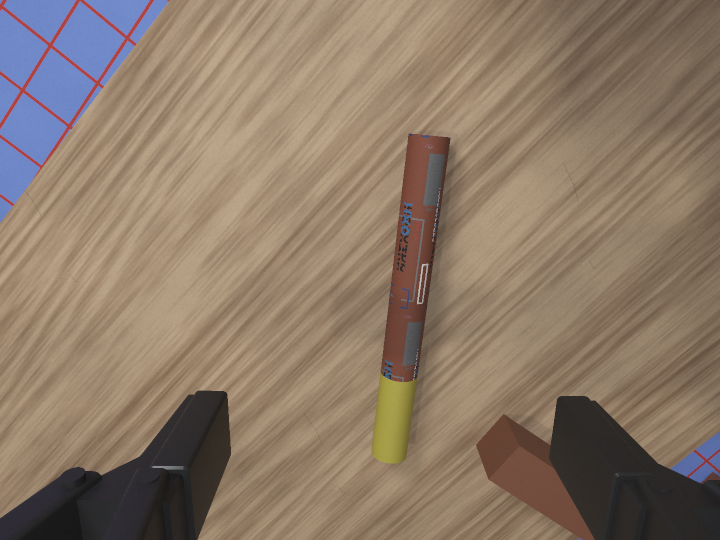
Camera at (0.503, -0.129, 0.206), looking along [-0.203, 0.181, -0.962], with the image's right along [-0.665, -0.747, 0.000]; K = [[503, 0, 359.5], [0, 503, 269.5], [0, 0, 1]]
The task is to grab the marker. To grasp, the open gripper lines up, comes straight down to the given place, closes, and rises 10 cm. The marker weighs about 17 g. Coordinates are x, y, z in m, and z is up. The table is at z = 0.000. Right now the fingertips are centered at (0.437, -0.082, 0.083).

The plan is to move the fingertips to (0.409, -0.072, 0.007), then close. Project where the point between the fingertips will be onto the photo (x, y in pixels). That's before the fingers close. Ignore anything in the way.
(405, 385)

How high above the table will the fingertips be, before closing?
0.007 m

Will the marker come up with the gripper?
Yes.

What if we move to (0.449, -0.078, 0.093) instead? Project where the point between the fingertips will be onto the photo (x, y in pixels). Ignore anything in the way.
(353, 430)

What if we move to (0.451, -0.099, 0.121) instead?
(422, 444)

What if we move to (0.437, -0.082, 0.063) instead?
(387, 390)

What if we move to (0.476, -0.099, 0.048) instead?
(345, 257)

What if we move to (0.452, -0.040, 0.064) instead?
(261, 439)

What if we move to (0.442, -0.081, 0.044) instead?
(374, 355)

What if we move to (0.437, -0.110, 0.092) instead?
(477, 383)

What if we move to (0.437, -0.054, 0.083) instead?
(318, 482)
